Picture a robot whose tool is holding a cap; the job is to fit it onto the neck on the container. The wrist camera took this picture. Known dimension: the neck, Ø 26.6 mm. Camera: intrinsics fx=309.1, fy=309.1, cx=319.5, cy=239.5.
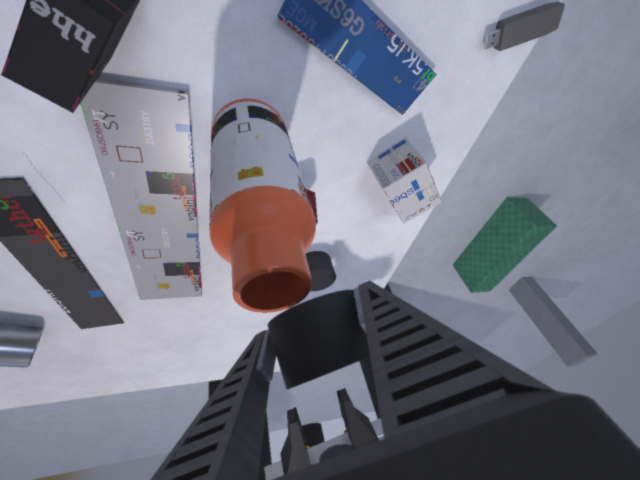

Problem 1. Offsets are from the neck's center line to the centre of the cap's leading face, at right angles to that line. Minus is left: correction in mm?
-12 mm

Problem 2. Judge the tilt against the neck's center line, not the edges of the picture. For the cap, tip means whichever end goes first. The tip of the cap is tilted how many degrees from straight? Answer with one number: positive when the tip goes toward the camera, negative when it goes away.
+19°

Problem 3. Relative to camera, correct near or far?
Near

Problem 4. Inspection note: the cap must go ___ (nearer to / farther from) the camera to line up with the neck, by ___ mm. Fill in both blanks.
Nearer to, 2 mm

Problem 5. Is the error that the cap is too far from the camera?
Yes

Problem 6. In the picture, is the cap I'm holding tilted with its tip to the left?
Yes
